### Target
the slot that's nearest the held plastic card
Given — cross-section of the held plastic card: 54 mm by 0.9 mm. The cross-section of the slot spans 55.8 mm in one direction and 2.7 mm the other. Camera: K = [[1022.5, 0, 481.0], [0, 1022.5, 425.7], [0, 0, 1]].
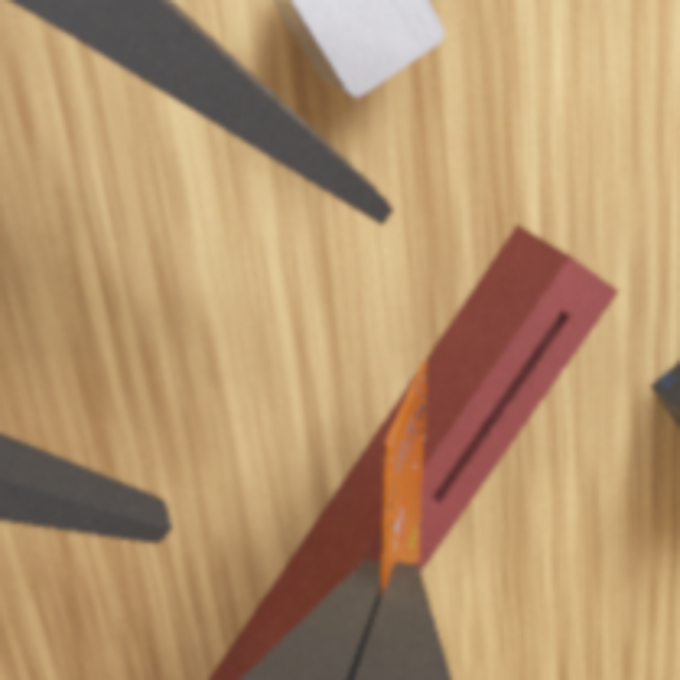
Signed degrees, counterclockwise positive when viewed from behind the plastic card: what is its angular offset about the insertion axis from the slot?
+32

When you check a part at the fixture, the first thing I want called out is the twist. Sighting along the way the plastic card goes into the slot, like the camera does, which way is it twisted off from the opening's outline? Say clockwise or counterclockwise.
counterclockwise

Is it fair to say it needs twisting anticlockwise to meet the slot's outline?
No

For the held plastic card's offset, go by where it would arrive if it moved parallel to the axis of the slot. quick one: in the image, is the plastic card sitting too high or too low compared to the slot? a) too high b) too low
b

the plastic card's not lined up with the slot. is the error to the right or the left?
to the left

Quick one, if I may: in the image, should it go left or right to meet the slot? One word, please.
right

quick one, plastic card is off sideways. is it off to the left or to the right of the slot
to the left

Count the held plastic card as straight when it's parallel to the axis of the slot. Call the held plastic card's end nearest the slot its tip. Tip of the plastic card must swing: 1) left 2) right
1

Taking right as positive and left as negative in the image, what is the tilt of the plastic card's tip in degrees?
18°

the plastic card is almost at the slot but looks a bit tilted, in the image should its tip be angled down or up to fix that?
its tip should be angled up.
